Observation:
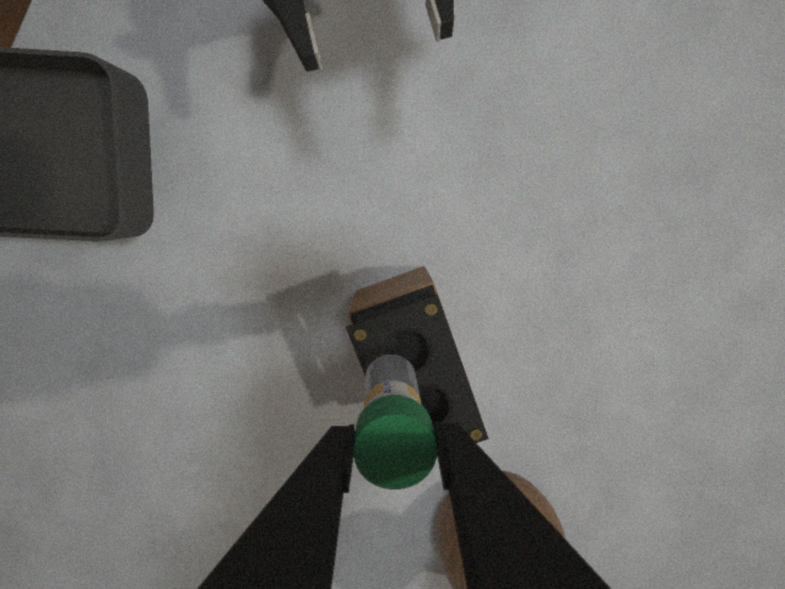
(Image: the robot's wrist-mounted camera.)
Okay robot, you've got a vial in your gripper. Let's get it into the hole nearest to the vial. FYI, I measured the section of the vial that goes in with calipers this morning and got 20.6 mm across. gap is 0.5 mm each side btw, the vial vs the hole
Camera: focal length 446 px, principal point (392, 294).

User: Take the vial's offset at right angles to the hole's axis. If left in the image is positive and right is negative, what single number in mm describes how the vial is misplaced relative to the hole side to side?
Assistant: +8.1 mm
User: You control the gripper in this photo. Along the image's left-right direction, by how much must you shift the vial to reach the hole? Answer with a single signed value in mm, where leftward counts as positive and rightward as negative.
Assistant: -8.1 mm
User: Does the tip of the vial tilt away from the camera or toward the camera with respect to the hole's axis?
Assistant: toward
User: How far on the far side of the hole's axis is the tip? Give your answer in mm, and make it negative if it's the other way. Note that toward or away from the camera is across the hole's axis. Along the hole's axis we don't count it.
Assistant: -0.8
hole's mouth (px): (407, 352)
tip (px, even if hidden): (390, 376)
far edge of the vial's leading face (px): (392, 397)
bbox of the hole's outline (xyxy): [384, 331, 429, 373]
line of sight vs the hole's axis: 19°
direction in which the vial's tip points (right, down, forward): [-0.03, -0.22, 0.97]
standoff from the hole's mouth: 31.1 mm
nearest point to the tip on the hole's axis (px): (410, 377)
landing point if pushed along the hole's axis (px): (390, 352)
